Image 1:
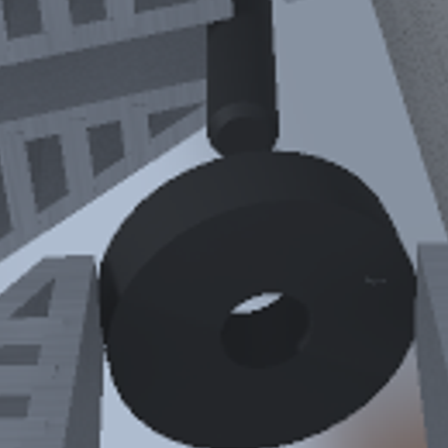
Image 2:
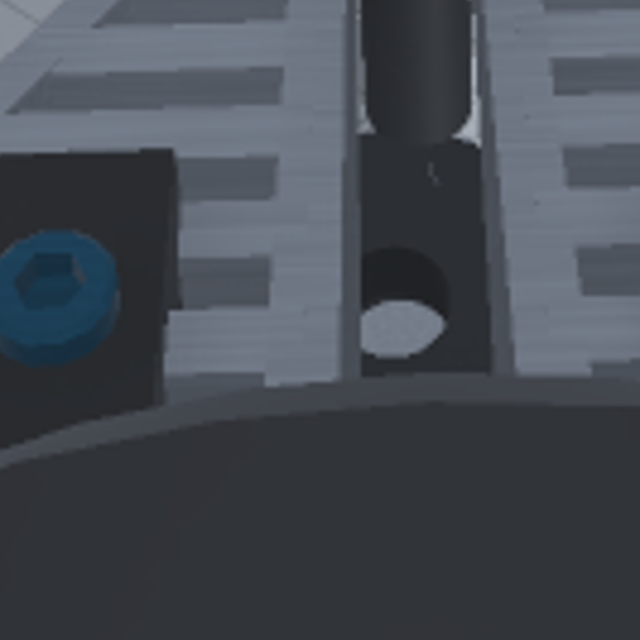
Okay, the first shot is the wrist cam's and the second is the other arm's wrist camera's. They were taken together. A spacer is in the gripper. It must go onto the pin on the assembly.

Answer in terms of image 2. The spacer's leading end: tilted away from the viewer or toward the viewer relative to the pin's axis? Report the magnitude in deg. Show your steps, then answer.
Leading end at (393, 300)
10 mm back along its center line: (400, 369)
If it were straight, that would be at (397, 394)
The difference has a component of 22.8 px away from the viewer
At about 11.49 px/mm, that's 22.8 / 11.49 = 2.0 mm
Its rear end leans asin(2.0 / 10) = 12° that way, so its leading end points toward the viewer
Answer: Toward, 12 degrees

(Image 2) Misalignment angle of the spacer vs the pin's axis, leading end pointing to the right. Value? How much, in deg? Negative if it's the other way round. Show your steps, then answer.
Leading end at (393, 300)
10 mm back along its center line: (400, 369)
If it were straight, that would be at (397, 394)
The difference has a component of 3.8 px to the right
At about 13.32 px/mm, that's 3.8 / 13.32 = 0.3 mm
Its rear end leans asin(0.3 / 10) = 2° that way, so its leading end points to the left
Answer: -2

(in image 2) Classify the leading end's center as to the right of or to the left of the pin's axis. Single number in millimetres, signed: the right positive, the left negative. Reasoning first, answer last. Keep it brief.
Leading end at (393, 300), pin at (419, 116)
Gap along the axis ≈ 18.1 mm
Pushed straight on, it lands at (384, 117)
Its miss has a component of 34.5 px to the left
Scale that way ≈ 14.49 px/mm
Offset = 34.5 / 14.49 = 2.4 mm
Answer: -2.4
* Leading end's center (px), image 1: (248, 276)
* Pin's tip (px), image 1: (243, 138)
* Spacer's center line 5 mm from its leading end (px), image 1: (260, 311)
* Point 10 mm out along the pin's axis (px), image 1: (245, 200)
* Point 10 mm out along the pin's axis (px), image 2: (423, 219)
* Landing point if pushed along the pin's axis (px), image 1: (244, 156)
